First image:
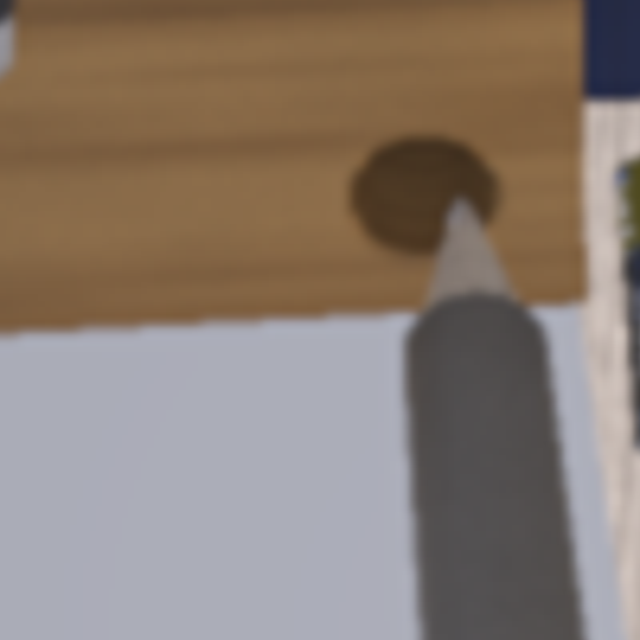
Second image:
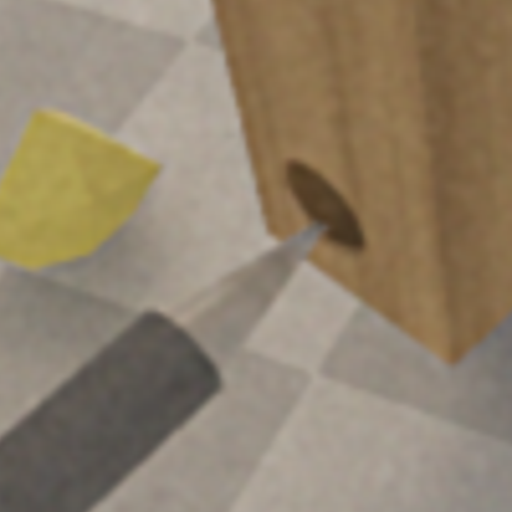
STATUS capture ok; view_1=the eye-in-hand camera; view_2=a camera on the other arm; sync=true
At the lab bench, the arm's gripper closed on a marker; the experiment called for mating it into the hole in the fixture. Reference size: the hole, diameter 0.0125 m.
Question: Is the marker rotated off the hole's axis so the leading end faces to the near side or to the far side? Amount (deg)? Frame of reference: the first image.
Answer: Far side, 2 degrees

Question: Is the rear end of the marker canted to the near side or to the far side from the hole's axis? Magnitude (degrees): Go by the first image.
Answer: Near side, 2 degrees

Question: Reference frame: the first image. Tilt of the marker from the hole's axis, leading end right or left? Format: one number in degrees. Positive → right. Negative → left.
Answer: -2

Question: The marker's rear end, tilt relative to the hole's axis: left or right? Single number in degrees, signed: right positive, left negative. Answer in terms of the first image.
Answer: 2

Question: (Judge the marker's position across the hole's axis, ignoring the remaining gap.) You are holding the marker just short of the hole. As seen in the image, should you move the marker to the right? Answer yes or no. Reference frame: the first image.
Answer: No

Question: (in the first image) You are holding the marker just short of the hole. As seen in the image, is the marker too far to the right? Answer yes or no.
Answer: Yes
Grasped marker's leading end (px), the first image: (462, 205)
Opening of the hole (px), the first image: (424, 201)
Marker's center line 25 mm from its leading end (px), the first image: (478, 382)
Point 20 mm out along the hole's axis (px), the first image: (428, 347)
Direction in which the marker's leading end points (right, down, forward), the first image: [-0.08, -0.68, 0.73]
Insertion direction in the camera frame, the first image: [-0.06, -0.70, 0.71]
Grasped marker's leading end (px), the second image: (320, 226)
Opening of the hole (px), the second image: (321, 208)
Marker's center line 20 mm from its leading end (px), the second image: (191, 343)
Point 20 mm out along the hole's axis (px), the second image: (185, 319)
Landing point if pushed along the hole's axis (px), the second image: (322, 225)
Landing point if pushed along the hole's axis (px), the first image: (461, 203)
